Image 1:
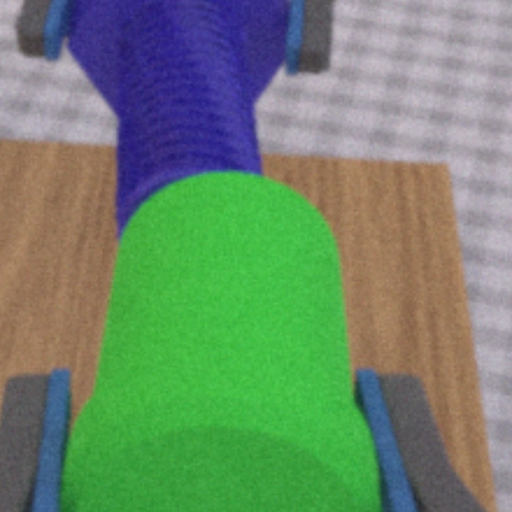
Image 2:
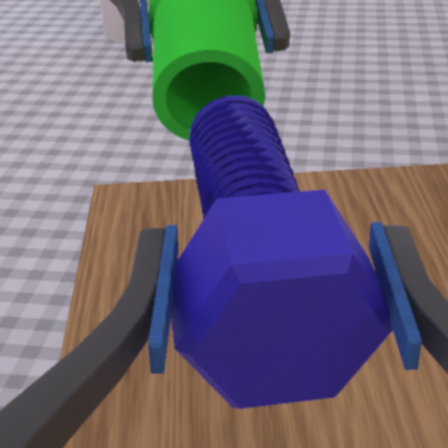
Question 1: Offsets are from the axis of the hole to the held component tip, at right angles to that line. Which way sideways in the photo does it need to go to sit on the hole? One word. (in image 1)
right
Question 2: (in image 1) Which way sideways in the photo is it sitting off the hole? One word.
left
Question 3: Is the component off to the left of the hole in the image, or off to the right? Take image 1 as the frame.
It's off to the left.
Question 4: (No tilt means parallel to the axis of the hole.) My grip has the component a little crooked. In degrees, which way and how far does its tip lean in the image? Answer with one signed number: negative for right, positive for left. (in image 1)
-5°
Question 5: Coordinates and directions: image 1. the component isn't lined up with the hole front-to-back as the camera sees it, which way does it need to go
forward, toward the camera
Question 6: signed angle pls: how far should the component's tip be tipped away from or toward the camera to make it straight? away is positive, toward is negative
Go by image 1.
-7°
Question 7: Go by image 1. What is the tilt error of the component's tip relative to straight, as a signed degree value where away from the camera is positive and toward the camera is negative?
+7°
